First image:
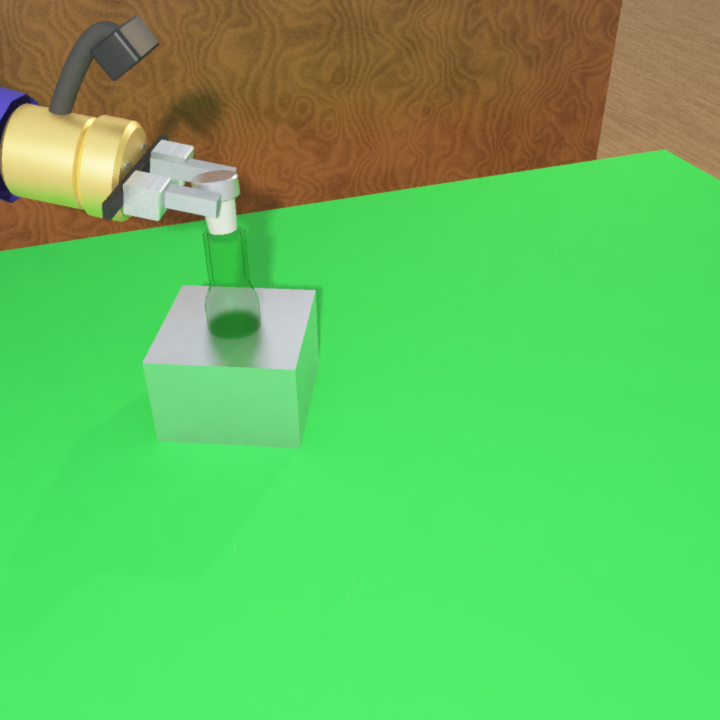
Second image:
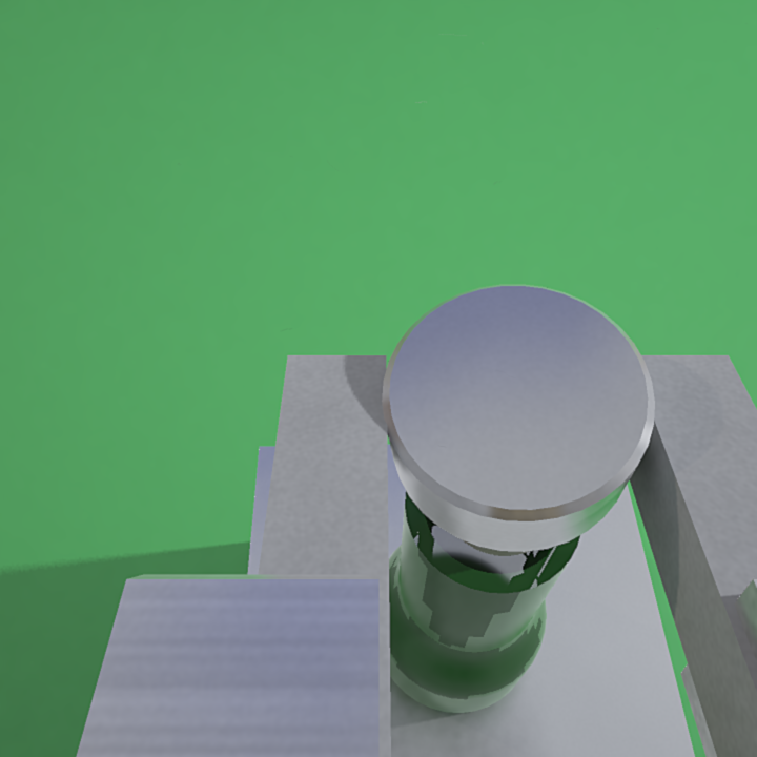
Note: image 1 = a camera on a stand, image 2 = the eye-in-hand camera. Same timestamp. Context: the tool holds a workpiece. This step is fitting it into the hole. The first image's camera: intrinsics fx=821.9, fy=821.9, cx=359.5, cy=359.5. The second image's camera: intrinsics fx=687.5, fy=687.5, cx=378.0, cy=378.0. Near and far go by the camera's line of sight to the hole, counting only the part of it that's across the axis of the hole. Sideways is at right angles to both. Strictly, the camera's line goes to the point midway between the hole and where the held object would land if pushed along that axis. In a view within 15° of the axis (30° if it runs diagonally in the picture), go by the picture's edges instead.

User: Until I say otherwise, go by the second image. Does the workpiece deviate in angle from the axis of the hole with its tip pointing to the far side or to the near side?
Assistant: far side
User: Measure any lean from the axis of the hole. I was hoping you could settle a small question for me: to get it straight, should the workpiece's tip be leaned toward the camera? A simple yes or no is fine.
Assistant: Yes
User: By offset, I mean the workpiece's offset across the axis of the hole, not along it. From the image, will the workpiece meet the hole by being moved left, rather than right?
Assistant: Yes
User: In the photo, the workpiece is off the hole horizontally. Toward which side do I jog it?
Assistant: The left side
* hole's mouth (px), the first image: [224, 233]
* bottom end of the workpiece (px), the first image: [223, 229]
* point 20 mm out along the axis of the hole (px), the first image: [221, 207]
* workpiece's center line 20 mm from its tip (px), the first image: [218, 202]
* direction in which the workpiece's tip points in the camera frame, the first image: [0.09, 0.88, 0.47]
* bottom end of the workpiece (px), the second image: [501, 497]
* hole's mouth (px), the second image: [493, 505]
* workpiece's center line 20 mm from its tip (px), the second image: [507, 449]
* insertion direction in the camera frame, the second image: [0.00, 0.57, 0.82]
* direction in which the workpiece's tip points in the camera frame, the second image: [0.11, 0.49, 0.87]
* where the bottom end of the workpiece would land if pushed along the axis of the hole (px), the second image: [498, 505]
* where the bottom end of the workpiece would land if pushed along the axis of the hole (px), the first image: [223, 233]
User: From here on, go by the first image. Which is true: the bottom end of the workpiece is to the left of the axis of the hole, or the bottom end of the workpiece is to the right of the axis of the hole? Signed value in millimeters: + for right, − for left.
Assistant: 0
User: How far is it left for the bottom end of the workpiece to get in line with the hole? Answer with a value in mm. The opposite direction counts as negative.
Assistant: 0
